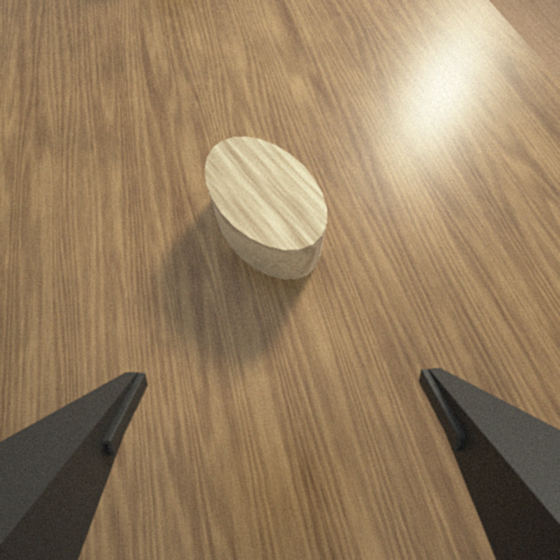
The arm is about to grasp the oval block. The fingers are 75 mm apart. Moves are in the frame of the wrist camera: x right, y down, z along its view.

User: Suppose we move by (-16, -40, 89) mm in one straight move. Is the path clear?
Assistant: Yes

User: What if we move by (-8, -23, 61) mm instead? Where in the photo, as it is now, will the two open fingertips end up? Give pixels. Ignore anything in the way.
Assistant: (180, 289) and (347, 287)

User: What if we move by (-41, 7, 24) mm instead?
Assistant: (56, 377) and (273, 375)

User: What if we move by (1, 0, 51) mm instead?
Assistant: (196, 344) and (374, 342)

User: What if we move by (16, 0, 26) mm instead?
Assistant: (221, 357) and (436, 354)
